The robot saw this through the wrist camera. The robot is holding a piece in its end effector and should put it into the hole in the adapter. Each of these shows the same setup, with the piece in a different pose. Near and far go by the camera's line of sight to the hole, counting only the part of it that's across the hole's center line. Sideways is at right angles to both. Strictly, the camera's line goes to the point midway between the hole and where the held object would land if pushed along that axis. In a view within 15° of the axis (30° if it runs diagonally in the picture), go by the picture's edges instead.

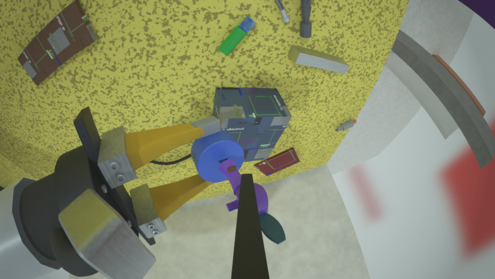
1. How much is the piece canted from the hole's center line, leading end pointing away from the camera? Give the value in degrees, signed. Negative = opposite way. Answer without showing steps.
0
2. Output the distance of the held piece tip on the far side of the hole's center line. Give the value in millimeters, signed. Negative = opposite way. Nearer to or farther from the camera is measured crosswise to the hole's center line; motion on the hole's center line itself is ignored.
0.0
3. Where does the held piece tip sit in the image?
(223, 160)

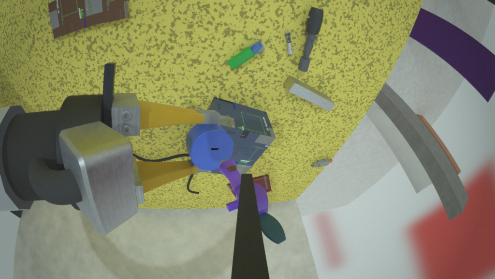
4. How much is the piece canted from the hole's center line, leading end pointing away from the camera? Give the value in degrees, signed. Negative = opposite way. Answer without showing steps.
-2
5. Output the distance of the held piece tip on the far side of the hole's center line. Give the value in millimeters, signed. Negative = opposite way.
+0.1
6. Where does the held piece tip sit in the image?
(223, 160)

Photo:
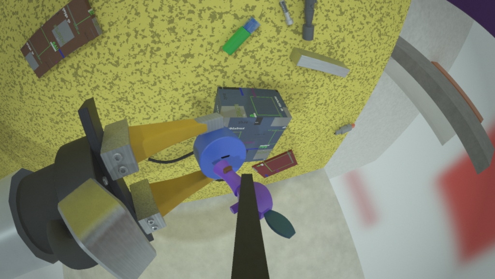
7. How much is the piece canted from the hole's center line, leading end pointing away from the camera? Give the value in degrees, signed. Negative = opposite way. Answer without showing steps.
-7
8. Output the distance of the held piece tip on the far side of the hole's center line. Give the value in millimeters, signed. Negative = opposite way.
-3.5
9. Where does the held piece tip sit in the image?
(215, 161)
